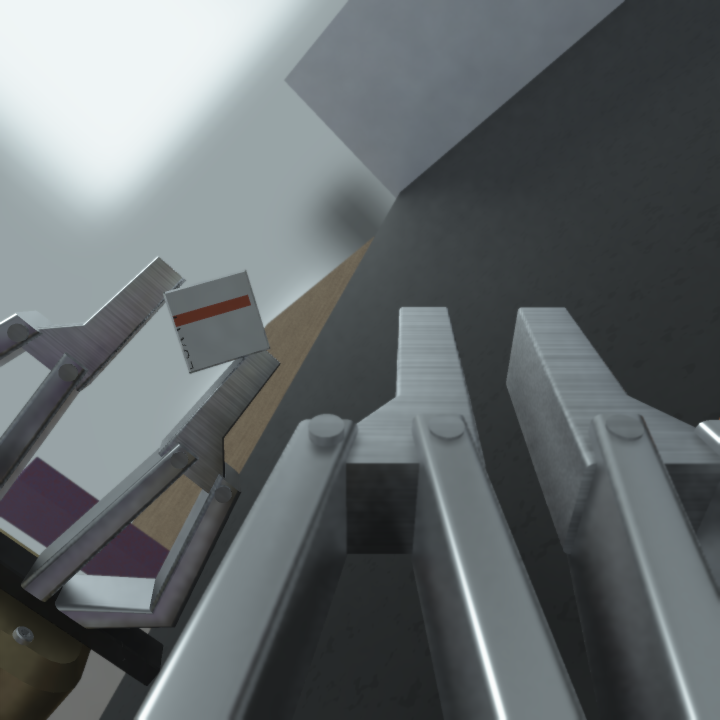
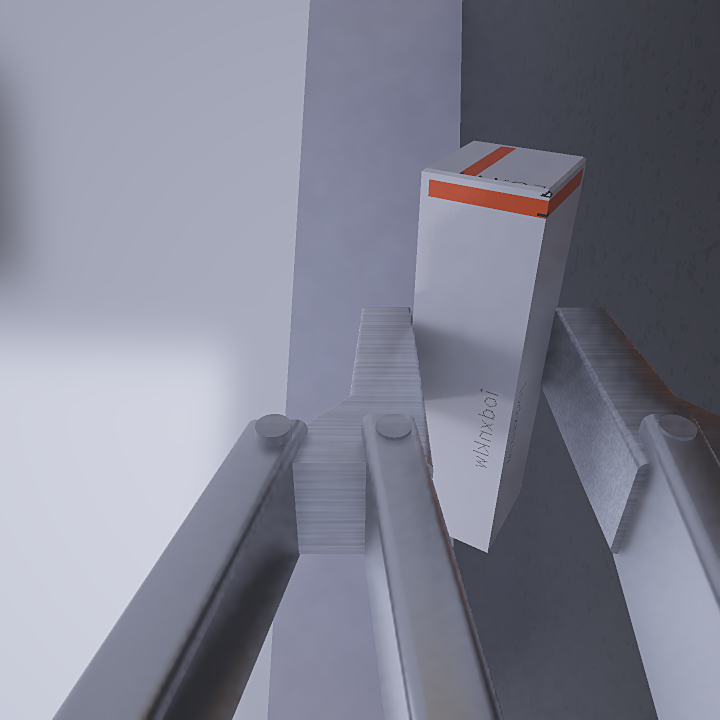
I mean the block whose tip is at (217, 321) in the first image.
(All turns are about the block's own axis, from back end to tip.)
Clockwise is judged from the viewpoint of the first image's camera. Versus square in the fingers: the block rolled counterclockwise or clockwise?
clockwise

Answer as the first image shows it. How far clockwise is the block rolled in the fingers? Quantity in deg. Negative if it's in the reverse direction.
+31

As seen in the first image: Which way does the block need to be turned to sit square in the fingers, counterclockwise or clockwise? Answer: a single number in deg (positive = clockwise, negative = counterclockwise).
-31
